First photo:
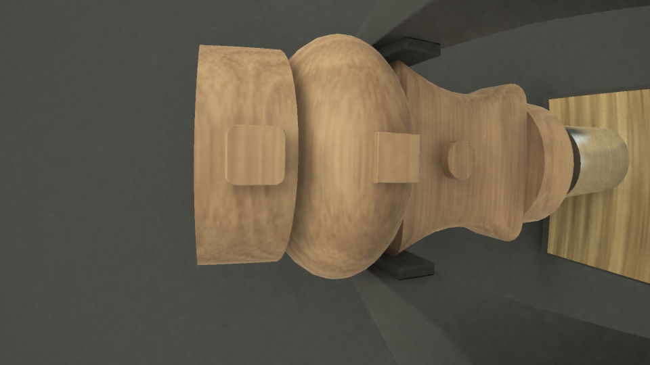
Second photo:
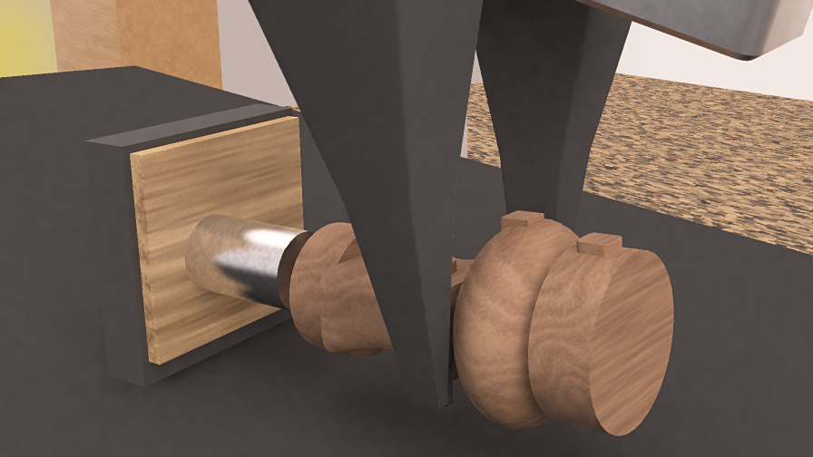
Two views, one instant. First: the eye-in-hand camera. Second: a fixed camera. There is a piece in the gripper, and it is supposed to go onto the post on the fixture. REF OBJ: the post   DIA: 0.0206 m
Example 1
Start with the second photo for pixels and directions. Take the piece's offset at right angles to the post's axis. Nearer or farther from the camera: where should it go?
nearer

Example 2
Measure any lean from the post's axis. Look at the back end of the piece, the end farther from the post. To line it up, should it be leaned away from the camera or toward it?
Away

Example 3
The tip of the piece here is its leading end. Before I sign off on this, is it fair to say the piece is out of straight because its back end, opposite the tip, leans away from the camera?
No

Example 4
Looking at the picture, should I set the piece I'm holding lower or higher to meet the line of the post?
higher

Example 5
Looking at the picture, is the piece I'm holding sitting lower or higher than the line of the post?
lower

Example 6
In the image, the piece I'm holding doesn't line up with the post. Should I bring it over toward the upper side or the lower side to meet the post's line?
upper
